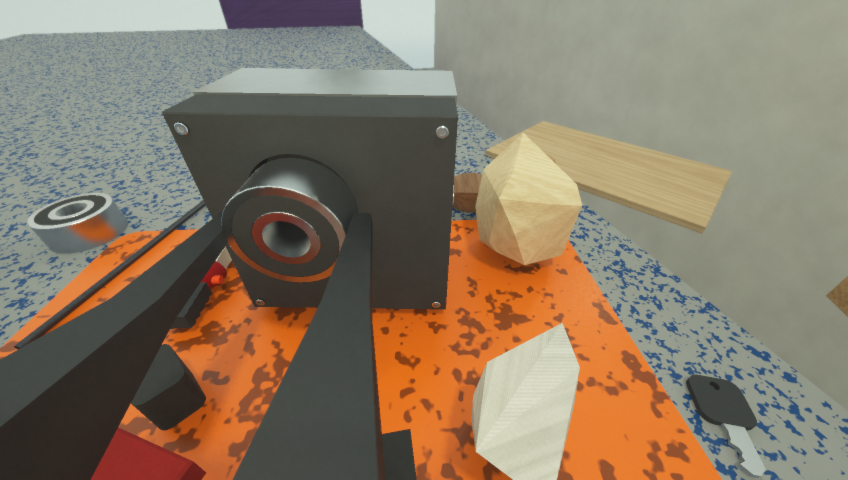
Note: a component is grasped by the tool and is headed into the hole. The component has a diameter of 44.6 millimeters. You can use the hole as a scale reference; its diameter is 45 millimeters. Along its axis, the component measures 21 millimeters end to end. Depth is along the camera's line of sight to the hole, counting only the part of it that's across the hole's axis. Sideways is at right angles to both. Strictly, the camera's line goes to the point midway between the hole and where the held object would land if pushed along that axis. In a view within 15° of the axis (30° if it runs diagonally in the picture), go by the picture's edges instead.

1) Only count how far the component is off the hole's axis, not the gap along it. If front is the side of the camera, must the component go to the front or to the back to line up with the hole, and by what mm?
To the back, 2.0 mm.

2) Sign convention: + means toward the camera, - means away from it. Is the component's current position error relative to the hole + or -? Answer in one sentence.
The error is +.

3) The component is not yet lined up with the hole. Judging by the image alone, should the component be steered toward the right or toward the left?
Toward the left
